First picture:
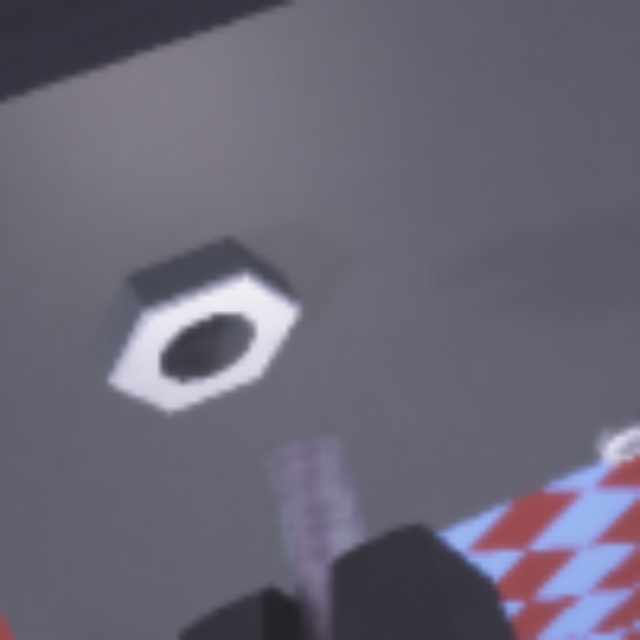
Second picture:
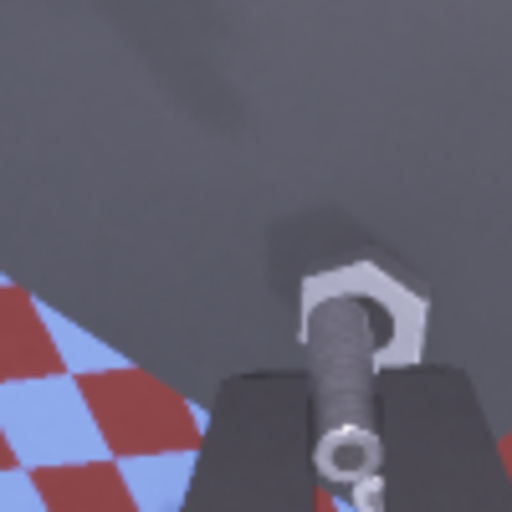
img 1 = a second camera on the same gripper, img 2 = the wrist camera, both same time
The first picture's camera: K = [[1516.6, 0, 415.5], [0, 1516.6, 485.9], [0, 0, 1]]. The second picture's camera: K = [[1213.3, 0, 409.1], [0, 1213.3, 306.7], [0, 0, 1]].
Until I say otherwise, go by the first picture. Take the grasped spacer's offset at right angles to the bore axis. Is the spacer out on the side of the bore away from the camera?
Yes
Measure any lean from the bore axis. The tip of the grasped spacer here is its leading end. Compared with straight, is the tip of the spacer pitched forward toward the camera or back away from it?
The tip is pitched forward toward the camera.
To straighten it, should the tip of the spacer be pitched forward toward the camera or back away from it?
The tip should be pitched back away from the camera.
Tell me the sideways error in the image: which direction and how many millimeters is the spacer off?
Right, 2.7 mm
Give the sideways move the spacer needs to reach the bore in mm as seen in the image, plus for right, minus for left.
-2.7 mm
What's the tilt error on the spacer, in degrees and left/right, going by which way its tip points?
14° right
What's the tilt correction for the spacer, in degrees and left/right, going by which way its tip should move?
14° left
